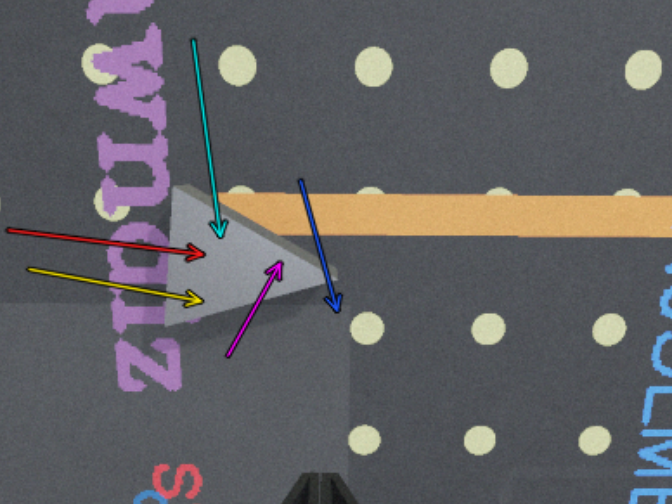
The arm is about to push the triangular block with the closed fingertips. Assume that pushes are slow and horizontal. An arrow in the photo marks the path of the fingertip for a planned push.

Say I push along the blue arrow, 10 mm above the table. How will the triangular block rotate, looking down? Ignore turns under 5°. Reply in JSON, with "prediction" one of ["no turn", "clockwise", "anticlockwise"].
{"prediction": "clockwise"}

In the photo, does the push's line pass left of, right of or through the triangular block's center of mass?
Right of it

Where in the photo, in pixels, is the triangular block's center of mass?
[231, 260]

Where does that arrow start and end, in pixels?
From [300, 180] to [336, 310]
